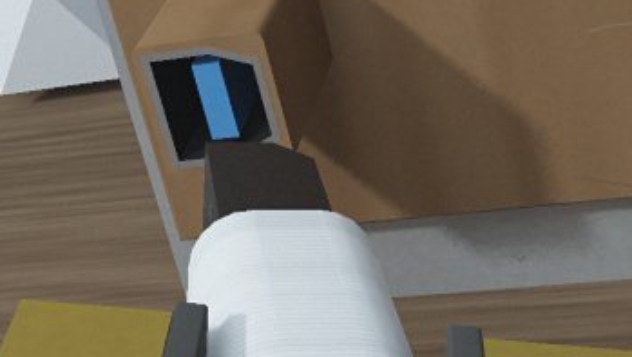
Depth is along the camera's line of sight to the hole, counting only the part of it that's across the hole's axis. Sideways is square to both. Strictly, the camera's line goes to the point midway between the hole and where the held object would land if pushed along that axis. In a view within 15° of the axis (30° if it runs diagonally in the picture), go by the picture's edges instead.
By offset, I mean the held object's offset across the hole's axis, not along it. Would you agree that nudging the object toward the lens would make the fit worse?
Yes
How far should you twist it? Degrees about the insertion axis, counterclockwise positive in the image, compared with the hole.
+17
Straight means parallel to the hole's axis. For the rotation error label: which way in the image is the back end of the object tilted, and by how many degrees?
Right, 15°
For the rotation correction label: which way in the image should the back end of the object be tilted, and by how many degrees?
Left, 15°
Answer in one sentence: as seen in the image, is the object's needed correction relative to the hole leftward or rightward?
Its needed correction is leftward.
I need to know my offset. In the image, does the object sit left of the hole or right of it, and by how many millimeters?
Right of it, 6 mm
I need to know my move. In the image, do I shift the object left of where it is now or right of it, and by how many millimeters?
Left of it, 6 mm
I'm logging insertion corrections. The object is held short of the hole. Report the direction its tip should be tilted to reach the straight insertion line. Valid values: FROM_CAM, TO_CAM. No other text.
TO_CAM
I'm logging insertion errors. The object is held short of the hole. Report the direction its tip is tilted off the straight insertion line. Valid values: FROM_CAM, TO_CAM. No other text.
FROM_CAM
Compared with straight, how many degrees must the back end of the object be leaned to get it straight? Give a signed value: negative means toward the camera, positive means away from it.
+13°
